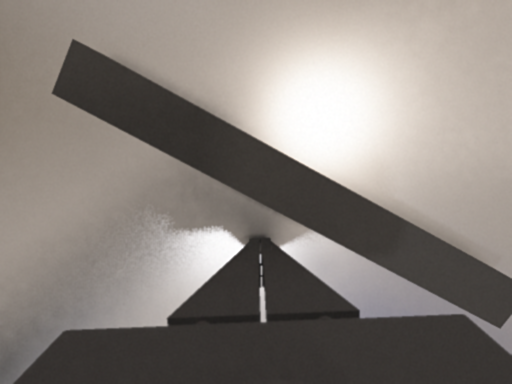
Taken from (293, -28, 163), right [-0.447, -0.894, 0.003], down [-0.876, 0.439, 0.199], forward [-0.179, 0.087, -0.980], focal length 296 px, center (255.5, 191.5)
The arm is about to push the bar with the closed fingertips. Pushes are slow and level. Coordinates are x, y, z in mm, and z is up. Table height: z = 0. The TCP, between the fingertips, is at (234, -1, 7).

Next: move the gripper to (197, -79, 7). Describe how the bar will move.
It slides, and turns counterclockwise by about 10° (seen from above).
